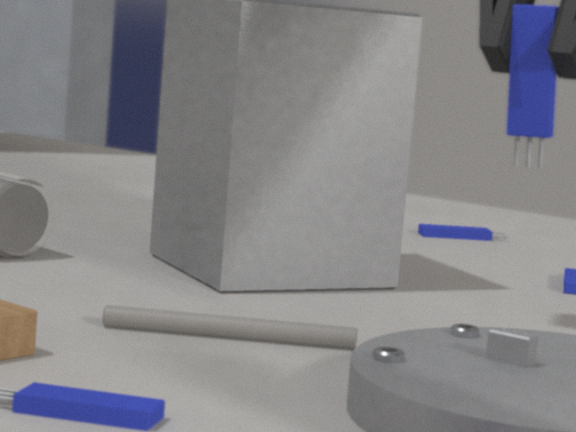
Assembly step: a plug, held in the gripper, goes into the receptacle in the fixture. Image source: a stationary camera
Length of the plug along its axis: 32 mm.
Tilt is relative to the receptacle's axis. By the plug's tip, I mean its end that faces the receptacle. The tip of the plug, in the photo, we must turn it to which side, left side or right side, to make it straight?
left
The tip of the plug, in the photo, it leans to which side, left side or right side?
right
